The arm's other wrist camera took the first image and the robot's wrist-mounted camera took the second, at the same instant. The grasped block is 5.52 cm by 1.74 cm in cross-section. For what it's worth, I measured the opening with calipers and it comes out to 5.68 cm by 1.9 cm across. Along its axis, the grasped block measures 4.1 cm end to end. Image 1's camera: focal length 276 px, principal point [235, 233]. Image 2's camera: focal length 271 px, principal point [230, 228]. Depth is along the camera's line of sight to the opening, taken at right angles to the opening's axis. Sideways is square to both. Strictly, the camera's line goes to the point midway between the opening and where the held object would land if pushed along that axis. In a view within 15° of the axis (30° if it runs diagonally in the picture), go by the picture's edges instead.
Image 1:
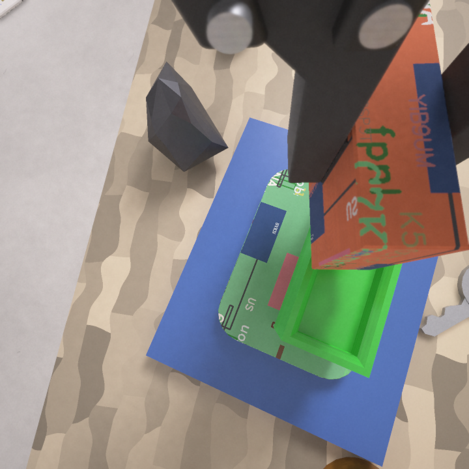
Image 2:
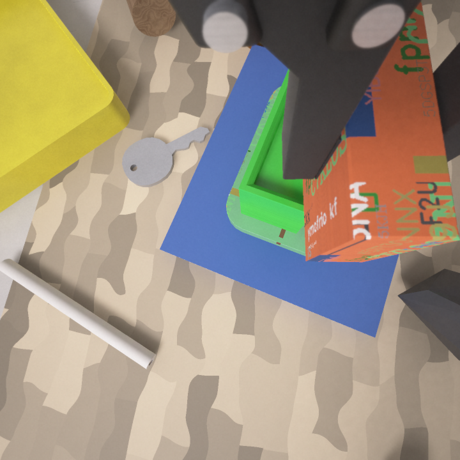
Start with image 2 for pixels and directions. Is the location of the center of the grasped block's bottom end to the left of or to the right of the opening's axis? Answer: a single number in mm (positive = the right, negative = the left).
16.1
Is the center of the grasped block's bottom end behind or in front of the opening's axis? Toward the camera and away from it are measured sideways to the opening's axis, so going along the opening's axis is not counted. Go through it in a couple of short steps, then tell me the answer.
Image 2: leading end at [328, 180], opening at [305, 122]
Image 1: leading end at [335, 186], opening at [356, 258]
Let g be the gap along the axis, d the offset away from image 2's camera, and s the offset to the right in image 2
s ≈ 16.1 mm
In image 2 it looks -15.2 mm out along the axis: 0.57 g + 0.81 d - 0.1 s = -15.2
In image 1 it looks 2.9 mm out along the axis: 0.36 g - 0.67 d - 0.65 s = 2.9
Solving: g = 2.6 mm, d = -18.6 mm
So: in front
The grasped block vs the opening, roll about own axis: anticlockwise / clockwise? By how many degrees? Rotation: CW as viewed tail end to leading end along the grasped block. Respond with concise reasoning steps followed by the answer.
Across its leading end, its midline runs from [303, 180] to [353, 179]
Matched to the opening, that would run from [305, 172] to [352, 188]
So it's rolled about 21° anticlockwise
So: 21 degrees anticlockwise
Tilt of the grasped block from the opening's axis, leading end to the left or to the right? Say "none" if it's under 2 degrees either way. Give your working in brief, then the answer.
Leading end at [328, 180]
30 mm back along its center line: [366, 129]
If it were straight, that would be at [366, 129]
The difference has a component of 0.0 px to the left
At about 4.5 px/mm, that's 0.0 / 4.5 = 0.0 mm
Its tail end leans asin(0.0 / 30) = 0° that way
So: none
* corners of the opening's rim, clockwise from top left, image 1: [353, 172], [409, 190], [359, 358], [298, 332]
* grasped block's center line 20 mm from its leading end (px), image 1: [357, 156]
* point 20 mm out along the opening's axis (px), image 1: [385, 248]
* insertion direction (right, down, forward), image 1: [0.06, 0.21, 0.98]
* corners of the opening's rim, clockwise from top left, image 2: [305, 54], [353, 67], [305, 200], [253, 181]
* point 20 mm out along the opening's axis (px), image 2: [319, 82]
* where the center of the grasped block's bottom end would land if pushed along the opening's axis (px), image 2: [326, 183]
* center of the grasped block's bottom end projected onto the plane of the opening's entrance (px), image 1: [332, 189]
